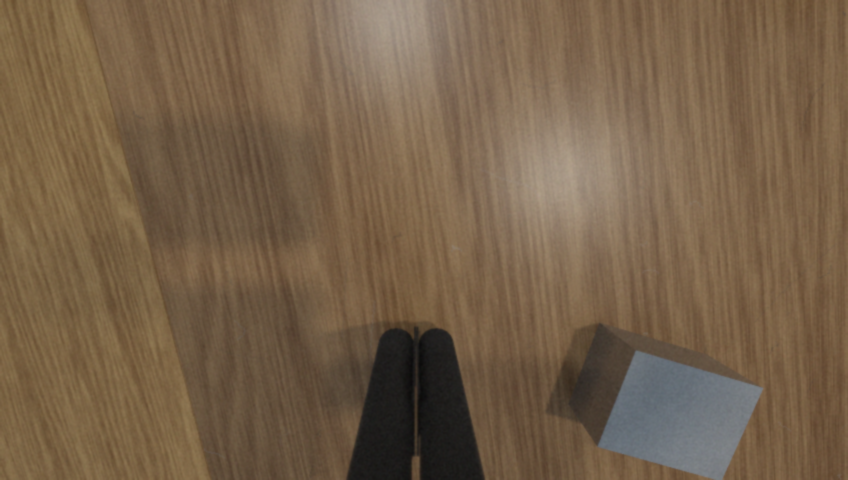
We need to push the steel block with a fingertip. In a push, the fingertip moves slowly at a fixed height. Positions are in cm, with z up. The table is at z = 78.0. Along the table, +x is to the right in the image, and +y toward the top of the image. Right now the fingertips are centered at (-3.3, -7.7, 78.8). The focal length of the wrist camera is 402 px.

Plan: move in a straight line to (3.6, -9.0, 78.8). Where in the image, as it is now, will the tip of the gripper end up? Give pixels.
(619, 384)

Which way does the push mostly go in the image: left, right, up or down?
right

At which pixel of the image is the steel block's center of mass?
(656, 396)

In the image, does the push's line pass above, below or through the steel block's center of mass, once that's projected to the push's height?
Through it

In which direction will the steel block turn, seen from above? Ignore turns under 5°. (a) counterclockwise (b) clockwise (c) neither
c

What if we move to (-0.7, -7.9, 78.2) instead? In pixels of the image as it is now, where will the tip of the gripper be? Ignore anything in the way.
(489, 345)

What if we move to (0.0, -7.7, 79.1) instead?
(516, 352)
